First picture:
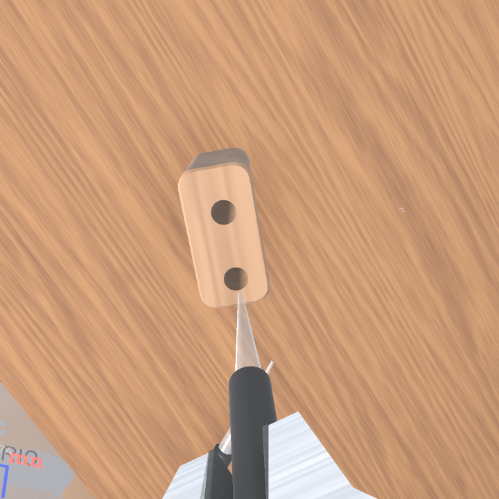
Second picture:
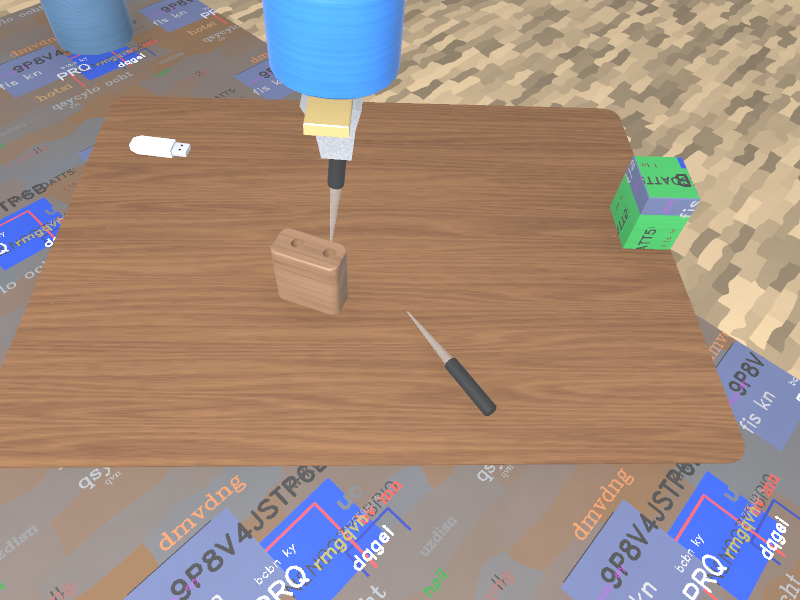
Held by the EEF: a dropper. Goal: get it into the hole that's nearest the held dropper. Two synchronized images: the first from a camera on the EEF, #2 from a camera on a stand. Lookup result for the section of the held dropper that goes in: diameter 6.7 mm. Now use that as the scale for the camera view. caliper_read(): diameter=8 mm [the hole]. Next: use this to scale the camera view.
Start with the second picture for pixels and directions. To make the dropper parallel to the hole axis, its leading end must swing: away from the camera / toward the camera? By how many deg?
1° toward
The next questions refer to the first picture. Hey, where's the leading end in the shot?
[240, 294]
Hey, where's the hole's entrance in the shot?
[236, 279]
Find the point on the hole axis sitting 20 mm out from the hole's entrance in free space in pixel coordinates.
[235, 300]
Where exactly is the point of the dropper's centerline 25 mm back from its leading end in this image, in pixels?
[244, 333]
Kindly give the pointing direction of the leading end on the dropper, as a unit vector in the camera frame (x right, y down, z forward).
[-0.06, -0.34, 0.94]
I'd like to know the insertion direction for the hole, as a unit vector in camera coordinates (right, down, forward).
[-0.02, -0.27, 0.96]
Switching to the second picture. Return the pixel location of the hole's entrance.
[329, 253]
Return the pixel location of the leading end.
[331, 240]
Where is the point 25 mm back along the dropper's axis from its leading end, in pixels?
[333, 212]
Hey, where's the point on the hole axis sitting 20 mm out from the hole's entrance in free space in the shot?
[327, 231]
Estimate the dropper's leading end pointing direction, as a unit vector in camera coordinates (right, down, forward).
[-0.14, 0.58, 0.80]
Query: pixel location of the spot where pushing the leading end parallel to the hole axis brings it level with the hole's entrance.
[332, 252]
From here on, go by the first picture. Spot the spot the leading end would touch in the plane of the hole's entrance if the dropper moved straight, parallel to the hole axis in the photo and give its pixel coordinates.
[240, 282]
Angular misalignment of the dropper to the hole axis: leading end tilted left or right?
Left
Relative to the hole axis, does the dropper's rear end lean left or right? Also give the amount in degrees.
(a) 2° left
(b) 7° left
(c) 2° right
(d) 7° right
c
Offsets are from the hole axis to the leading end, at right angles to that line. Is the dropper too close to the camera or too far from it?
Too far
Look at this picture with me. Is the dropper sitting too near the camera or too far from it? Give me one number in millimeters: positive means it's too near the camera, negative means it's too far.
-1 mm
